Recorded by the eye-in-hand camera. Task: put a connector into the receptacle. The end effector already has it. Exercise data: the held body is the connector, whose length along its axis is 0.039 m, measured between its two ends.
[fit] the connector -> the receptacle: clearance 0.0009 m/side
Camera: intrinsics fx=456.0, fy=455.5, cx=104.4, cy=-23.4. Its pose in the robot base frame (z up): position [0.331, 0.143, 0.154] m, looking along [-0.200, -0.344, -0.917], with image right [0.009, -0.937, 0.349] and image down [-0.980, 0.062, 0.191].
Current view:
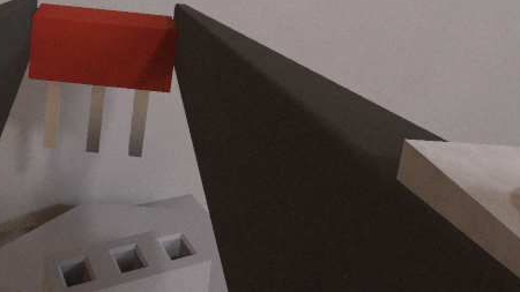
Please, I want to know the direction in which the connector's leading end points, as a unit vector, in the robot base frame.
[-1.00, 0.09, -0.01]
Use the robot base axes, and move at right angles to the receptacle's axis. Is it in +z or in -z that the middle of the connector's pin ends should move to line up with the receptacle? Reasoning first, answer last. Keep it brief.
Move right ≈ 10.7 mm, along [-0.05, -0.92, 0.40]
Move away from the camera ≈ -29.8 mm, along [-0.02, -0.40, -0.92]
z: 10.7 × 0.4 + -29.8 × -0.92 = 31.7 mm
Answer: +z
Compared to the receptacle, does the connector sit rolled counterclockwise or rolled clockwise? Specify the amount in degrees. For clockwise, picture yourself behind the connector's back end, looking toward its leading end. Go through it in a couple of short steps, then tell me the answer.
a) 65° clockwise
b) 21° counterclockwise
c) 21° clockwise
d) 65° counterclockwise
Across its leading end, its midline runs from [43, 143] to [140, 153]
Matched to the receptacle, that would run from [44, 154] to [136, 143]
So it's rolled about 21° clockwise
Answer: c
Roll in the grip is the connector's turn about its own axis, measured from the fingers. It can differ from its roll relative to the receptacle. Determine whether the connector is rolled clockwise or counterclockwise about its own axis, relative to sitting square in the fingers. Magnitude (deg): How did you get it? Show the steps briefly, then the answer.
Across its leading end, its midline runs from [43, 143] to [140, 153]
Square in the fingers, that would run from [43, 143] to [140, 153]
So it's rolled about 0°
Answer: 0°
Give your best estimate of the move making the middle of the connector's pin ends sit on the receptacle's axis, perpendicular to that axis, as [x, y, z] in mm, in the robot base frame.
[0.1, 2.0, 31.6]
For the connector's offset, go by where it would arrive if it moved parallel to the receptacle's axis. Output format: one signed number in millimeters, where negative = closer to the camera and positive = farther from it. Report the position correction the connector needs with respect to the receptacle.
-29.8
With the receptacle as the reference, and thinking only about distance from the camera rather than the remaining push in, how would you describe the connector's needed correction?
Closer to the camera
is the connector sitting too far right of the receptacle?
no
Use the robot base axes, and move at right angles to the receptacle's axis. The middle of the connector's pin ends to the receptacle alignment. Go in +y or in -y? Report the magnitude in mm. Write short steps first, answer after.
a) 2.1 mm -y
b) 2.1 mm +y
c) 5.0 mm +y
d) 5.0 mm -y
Move right ≈ 10.7 mm, along [-0.05, -0.92, 0.40]
Move away from the camera ≈ -29.8 mm, along [-0.02, -0.40, -0.92]
y: 10.7 × -0.92 + -29.8 × -0.4 = 2.1 mm
Answer: b
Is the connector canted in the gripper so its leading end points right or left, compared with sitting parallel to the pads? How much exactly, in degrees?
left, 2°
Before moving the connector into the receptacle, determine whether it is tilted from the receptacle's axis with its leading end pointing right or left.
left
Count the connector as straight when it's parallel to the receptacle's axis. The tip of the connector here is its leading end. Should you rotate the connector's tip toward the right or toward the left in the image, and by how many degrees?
Toward the right, 2°
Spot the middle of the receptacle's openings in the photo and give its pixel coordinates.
[128, 257]
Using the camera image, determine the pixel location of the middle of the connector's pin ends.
[92, 148]
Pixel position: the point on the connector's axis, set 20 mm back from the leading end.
[99, 82]
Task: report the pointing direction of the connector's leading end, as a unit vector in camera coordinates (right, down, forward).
[-0.10, 0.98, 0.18]
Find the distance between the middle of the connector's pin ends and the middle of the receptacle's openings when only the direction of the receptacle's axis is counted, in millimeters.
7.4 mm
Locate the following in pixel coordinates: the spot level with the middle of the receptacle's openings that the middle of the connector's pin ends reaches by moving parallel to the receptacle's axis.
[90, 172]
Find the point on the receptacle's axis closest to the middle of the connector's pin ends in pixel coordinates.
[130, 228]
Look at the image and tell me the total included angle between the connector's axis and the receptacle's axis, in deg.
2°
